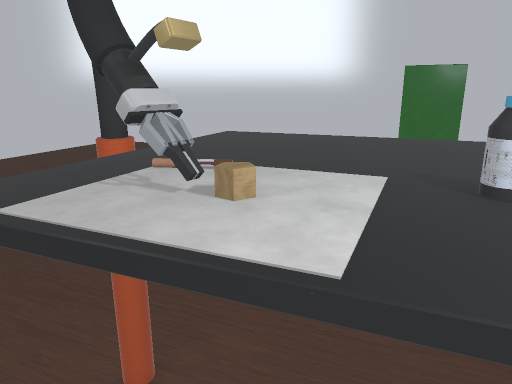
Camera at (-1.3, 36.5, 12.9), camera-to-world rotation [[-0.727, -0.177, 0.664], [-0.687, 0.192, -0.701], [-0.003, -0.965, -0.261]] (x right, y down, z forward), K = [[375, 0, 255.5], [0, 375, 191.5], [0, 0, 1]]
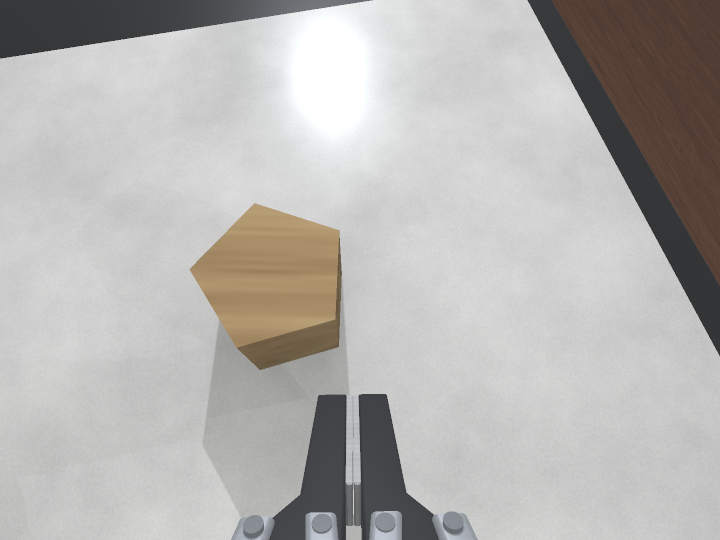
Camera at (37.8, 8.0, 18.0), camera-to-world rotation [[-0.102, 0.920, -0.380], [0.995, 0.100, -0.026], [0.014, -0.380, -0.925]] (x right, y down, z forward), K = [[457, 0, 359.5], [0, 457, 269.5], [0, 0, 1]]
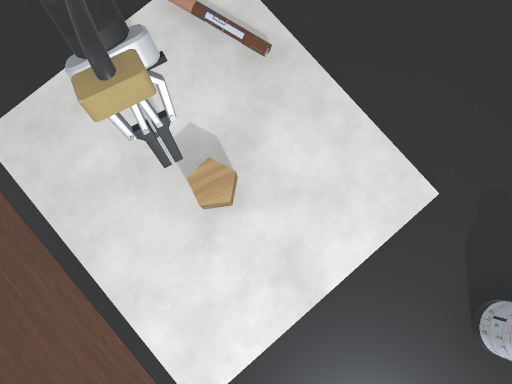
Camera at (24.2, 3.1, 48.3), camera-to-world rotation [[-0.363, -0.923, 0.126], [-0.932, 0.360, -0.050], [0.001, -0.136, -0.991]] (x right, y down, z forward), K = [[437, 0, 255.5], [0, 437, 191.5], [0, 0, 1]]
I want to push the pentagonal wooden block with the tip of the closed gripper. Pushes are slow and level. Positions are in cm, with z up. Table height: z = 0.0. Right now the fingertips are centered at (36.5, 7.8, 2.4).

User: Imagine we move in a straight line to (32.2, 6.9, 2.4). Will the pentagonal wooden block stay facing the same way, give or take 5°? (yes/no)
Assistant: no

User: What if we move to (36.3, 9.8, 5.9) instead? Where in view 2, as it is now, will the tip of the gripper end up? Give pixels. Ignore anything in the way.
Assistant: (431, 401)

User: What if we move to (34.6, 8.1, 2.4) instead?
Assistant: (367, 356)
